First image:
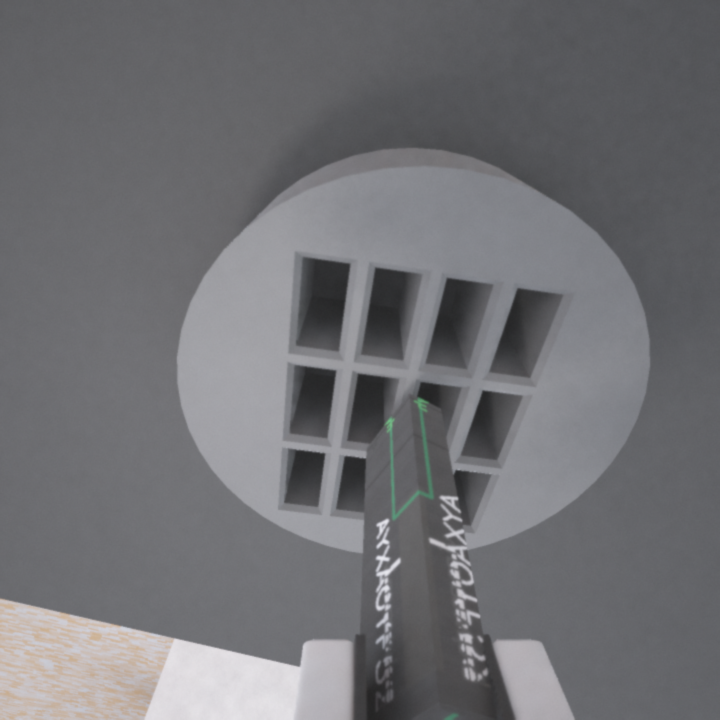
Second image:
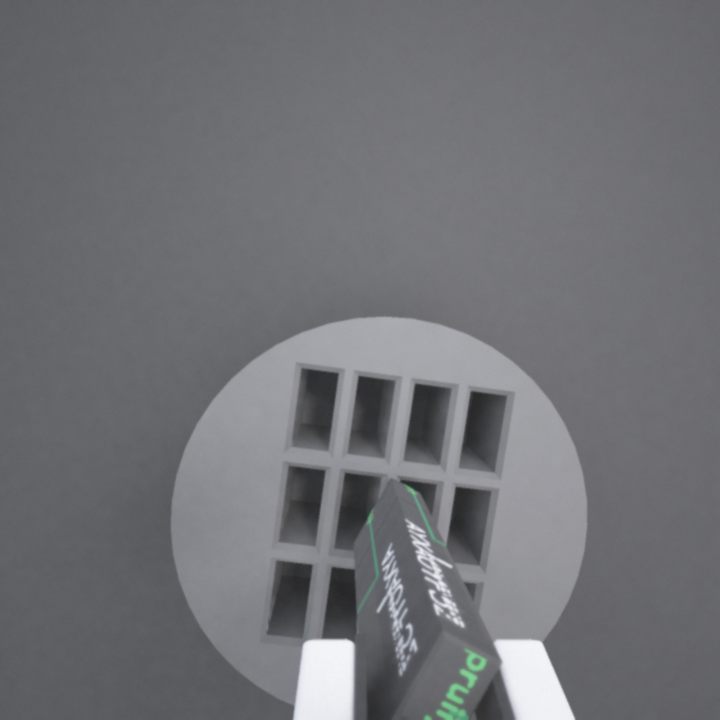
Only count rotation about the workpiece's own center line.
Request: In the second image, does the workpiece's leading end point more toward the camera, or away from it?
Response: away
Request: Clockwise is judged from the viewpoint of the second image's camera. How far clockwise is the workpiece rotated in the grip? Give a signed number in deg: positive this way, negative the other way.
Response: 29
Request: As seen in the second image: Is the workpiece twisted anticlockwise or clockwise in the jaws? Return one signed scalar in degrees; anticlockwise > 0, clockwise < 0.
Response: -29
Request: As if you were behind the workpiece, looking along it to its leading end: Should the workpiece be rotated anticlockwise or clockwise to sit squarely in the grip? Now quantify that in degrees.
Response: 29° anticlockwise
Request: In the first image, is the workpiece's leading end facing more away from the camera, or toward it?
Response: away
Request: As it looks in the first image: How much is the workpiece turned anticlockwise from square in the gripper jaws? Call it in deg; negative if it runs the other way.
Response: -29
